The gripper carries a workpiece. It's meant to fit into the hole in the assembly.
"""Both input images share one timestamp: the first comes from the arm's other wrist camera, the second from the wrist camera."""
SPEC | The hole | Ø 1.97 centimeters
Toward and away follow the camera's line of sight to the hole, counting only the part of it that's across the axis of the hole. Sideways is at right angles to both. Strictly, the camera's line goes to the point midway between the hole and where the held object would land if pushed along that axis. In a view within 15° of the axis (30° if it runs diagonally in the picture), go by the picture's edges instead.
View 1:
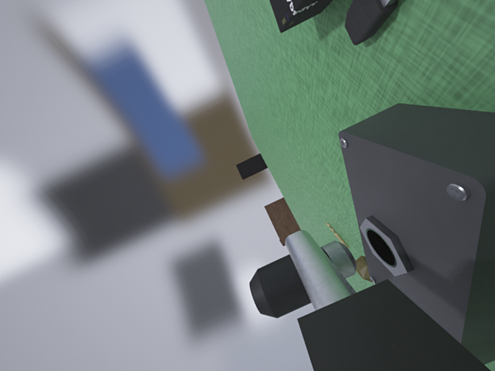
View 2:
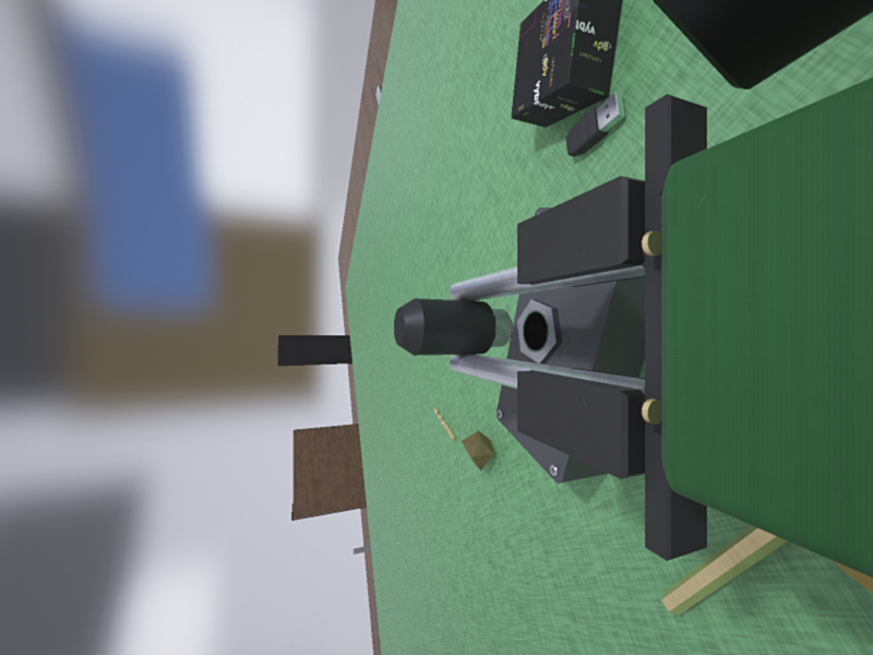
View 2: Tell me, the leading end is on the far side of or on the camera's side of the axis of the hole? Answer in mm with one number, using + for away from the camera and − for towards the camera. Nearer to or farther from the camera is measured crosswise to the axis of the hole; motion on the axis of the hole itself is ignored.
3

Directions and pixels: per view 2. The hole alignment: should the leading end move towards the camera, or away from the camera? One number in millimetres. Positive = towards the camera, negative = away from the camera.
3

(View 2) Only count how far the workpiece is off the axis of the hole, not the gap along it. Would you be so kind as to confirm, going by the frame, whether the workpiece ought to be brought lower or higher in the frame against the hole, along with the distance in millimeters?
Lower, 2 mm

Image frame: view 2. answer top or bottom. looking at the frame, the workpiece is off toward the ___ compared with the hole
top

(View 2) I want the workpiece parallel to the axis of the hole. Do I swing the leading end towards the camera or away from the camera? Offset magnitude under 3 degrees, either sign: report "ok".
ok
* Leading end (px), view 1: (348,254)
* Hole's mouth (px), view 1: (380,247)
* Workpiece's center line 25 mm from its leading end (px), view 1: (306,274)
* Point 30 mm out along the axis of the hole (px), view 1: (328,270)
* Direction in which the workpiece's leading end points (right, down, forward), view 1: [0.90, -0.43, -0.03]
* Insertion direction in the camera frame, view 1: [0.90, -0.43, -0.04]
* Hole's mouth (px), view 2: (535,331)
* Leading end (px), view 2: (505,327)
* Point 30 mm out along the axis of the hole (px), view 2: (483,331)
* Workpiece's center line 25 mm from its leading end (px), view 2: (461,327)
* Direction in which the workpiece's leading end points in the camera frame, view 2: [0.92, 0.01, 0.39]
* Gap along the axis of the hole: 16 mm
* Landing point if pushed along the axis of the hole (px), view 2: (531,328)
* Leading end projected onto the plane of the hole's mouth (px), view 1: (376,242)

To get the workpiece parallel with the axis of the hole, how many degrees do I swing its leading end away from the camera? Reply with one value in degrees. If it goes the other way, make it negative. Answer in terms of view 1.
-1

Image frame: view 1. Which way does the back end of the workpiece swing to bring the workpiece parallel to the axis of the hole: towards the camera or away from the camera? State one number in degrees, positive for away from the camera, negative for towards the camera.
1
